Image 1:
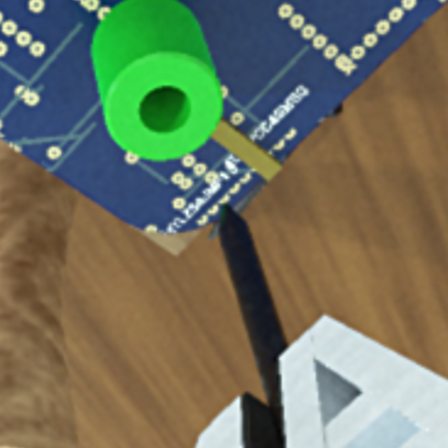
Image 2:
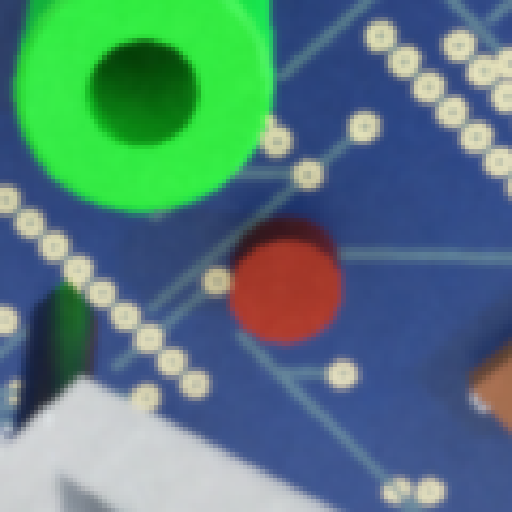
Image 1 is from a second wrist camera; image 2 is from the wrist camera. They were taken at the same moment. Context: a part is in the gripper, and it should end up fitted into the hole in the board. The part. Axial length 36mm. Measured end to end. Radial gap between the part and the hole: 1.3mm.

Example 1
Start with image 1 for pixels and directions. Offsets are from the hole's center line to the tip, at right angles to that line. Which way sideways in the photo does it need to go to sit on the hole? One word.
left
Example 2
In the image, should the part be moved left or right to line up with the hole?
Left
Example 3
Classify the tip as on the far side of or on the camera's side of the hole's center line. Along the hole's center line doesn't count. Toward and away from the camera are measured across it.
Camera's side
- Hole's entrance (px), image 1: [165, 110]
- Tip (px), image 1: [224, 203]
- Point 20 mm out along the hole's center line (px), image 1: [196, 222]
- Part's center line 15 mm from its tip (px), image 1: [257, 306]
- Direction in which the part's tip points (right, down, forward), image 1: [-0.15, -0.71, 0.69]
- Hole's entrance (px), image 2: [142, 93]
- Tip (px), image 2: [67, 284]
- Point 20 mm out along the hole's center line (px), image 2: [131, 255]
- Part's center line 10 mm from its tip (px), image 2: [56, 385]
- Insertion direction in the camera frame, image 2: [0.14, -0.52, 0.84]
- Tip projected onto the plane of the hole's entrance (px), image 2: [86, 122]
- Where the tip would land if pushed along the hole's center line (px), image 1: [190, 94]
